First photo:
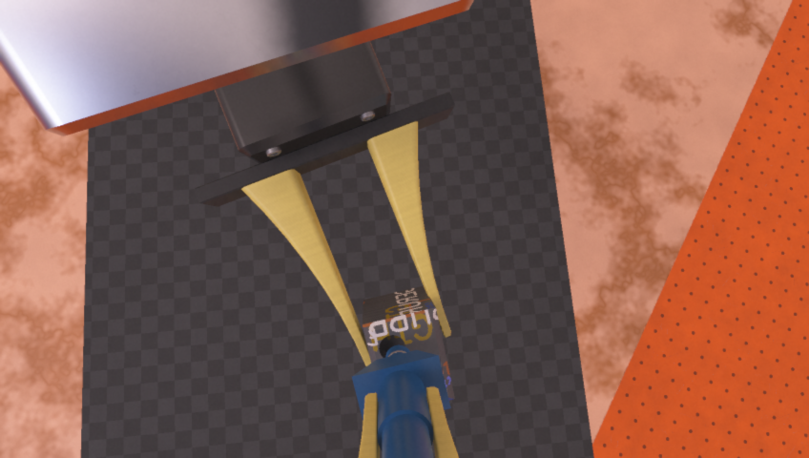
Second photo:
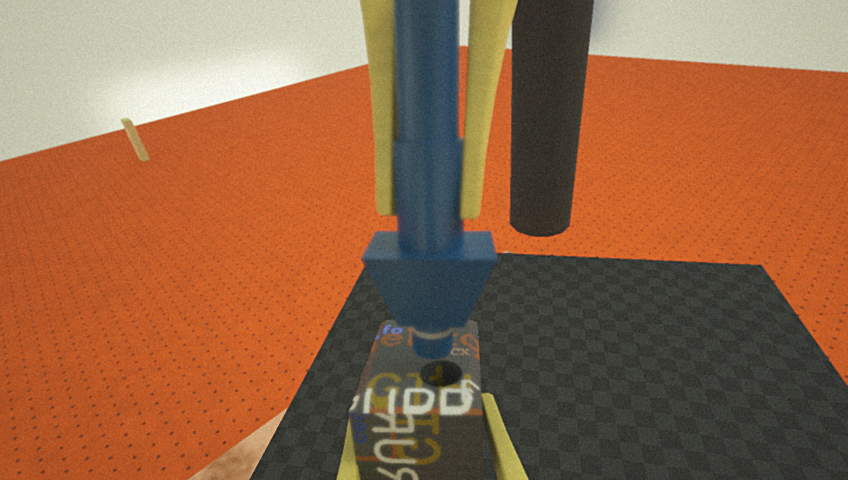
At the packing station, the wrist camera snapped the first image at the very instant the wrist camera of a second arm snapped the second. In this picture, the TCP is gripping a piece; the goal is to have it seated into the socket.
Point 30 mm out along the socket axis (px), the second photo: [433, 238]
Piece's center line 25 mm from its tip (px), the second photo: [430, 235]
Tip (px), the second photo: [432, 348]
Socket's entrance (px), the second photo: [440, 373]
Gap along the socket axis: 5.2 mm
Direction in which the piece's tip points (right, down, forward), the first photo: [-0.05, -0.10, 0.99]
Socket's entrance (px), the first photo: [392, 348]
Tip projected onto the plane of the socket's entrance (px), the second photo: [434, 368]
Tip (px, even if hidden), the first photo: [398, 357]
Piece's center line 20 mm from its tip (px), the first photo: [401, 386]
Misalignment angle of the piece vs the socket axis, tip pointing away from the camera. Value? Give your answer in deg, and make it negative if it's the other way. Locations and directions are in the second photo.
0
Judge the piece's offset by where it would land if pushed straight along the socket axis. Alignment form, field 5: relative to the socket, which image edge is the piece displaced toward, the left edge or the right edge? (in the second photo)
Left edge
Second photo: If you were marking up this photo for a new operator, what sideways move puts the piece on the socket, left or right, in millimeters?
Right, 1.4 mm
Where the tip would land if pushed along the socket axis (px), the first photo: [397, 350]
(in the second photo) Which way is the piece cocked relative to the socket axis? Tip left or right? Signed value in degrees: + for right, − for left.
-2
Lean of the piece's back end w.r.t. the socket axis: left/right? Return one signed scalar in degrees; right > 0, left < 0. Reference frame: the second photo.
2
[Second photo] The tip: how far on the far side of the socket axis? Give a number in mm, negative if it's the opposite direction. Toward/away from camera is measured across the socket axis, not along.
1.6
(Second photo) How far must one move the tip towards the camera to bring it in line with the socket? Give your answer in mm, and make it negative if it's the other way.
1.6
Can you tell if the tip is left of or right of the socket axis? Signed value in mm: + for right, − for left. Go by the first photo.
1.6
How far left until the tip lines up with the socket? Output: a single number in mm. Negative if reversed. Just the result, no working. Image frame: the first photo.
1.6
